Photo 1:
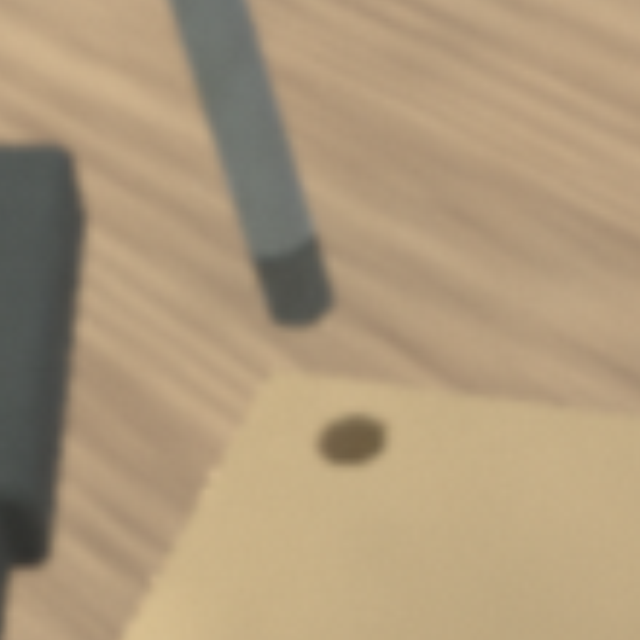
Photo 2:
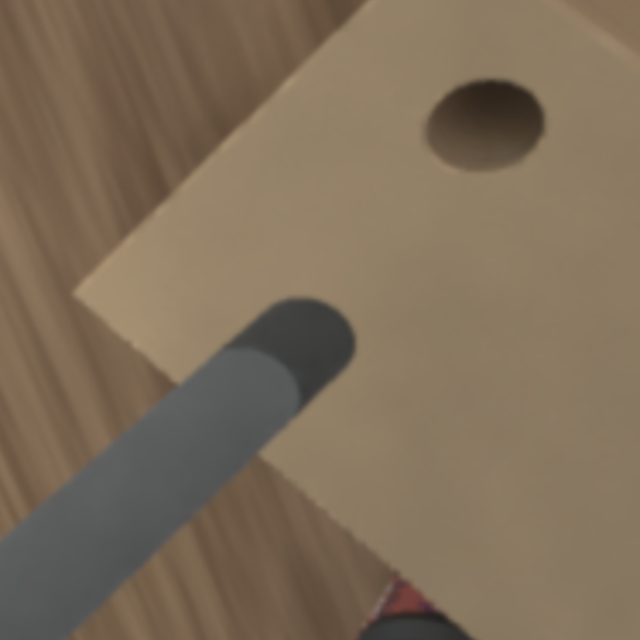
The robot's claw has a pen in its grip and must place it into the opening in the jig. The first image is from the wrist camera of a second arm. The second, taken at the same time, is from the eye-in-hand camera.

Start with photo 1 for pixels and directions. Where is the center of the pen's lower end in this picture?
(303, 312)
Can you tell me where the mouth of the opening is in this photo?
(352, 439)
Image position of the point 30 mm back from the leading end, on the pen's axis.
(238, 101)
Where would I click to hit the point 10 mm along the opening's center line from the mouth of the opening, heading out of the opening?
(340, 380)
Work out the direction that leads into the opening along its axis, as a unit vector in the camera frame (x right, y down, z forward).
[0.14, 0.83, 0.54]
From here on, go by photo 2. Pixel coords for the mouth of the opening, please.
(482, 128)
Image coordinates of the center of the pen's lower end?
(308, 335)
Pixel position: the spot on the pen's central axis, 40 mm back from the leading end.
(64, 558)
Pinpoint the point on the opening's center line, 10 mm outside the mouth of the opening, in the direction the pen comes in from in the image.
(447, 172)
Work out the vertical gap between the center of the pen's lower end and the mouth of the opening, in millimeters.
28.3 mm
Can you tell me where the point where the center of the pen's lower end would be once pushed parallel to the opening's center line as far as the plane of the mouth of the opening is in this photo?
(417, 201)
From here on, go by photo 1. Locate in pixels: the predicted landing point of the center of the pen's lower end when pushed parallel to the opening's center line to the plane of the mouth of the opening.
(340, 488)
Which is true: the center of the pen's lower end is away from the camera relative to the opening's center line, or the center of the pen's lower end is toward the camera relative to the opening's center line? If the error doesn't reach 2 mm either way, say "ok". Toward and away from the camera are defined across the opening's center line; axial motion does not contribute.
Toward
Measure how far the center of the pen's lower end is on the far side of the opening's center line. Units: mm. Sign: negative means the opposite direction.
-8.3
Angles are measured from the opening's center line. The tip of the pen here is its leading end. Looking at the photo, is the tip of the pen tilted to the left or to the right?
To the right.
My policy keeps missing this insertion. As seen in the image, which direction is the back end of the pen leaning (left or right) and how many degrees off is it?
Left, 4 degrees
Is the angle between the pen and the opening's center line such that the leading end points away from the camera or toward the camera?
Toward
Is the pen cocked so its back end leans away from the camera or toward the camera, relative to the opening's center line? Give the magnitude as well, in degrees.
Away, 2 degrees
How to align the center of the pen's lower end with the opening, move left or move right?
Right
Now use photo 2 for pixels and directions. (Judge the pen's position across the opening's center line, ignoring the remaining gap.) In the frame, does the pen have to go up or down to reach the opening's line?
It has to go up in the frame.
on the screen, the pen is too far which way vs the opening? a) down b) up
a
